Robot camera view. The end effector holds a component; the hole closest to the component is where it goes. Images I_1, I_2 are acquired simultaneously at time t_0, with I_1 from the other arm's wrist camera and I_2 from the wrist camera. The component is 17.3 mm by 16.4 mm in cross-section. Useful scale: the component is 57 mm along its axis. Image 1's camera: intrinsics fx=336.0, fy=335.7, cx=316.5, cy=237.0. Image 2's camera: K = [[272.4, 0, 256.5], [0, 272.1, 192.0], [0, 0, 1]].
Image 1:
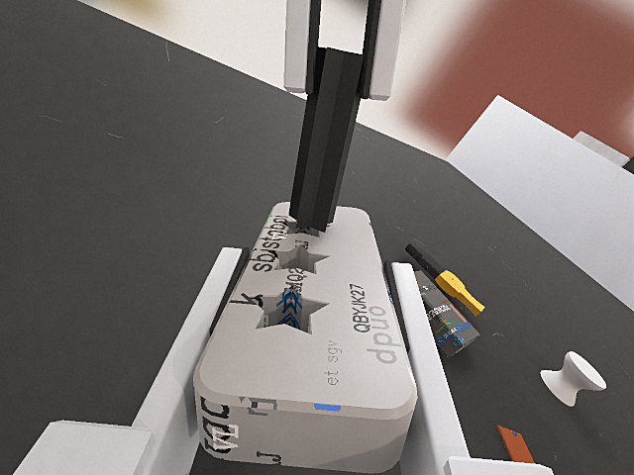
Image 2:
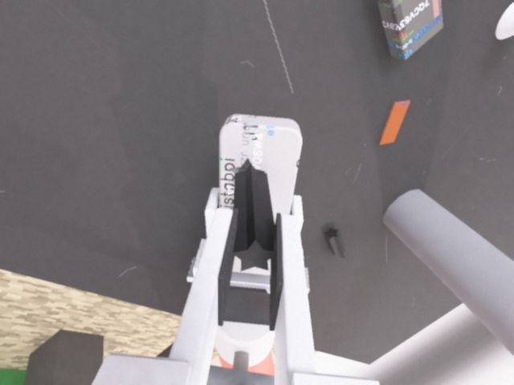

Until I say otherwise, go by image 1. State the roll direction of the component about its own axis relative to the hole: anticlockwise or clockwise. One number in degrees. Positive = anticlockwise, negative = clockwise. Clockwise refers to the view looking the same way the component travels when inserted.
+3
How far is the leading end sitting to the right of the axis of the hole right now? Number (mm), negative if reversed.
+2.4
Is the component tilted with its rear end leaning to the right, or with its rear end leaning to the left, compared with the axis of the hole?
right
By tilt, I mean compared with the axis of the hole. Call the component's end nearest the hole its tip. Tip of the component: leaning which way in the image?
Left
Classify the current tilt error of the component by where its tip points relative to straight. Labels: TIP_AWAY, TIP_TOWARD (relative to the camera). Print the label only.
TIP_AWAY
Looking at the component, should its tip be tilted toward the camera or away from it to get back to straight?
toward
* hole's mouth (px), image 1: (303, 226)
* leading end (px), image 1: (310, 221)
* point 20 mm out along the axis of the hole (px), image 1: (307, 174)
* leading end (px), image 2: (250, 177)
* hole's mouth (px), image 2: (246, 175)
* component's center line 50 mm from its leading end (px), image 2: (254, 244)
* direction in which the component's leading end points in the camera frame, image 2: [-0.05, -0.56, 0.83]
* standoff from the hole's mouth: 2.2 mm
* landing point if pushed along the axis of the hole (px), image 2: (251, 175)
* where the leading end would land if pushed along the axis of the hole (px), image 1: (310, 227)
